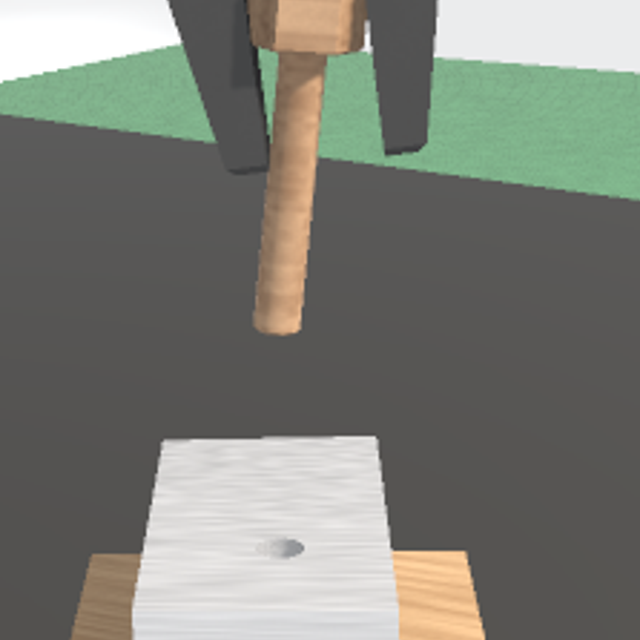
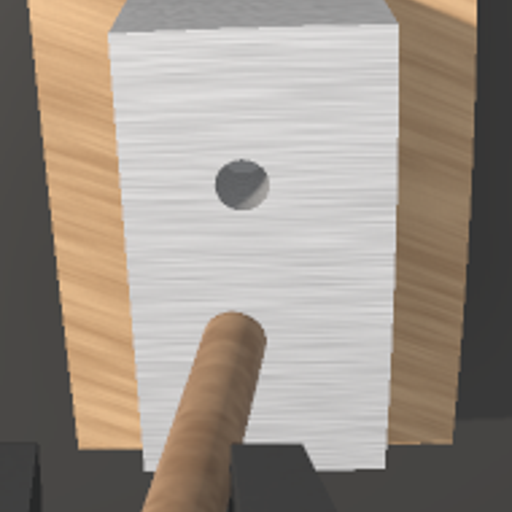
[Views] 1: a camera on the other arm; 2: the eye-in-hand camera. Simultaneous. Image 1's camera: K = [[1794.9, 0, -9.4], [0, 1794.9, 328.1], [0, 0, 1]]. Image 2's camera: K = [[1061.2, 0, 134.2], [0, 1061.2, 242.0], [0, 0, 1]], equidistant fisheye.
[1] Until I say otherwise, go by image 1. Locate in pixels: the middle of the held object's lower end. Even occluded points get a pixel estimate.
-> (276, 329)

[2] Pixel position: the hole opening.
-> (280, 548)

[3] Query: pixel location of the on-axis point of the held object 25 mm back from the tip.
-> (291, 171)

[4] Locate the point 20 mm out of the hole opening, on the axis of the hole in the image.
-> (276, 430)

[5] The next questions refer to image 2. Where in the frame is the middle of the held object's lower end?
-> (235, 337)

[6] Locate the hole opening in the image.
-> (242, 185)

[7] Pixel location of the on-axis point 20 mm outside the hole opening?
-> (240, 244)

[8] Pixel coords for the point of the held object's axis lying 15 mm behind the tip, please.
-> (213, 413)

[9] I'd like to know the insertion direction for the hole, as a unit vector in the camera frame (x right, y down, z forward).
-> [0.10, -0.41, 0.90]

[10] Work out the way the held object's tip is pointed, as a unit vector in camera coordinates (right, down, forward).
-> [0.23, -0.43, 0.87]

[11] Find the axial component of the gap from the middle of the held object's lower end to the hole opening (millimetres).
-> 35

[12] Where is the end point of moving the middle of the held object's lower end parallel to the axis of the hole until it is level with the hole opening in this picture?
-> (239, 215)

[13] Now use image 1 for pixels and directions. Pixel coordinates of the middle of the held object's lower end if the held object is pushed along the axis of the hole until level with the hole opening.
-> (283, 536)

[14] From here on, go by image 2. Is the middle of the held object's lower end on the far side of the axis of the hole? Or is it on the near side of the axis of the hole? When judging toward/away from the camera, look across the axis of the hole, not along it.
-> Far side

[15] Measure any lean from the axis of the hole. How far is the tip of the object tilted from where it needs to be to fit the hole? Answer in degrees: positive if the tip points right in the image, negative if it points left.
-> +7°

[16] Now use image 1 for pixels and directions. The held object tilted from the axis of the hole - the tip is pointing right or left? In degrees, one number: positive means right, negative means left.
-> -7

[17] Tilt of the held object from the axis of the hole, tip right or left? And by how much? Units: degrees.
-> 7° left
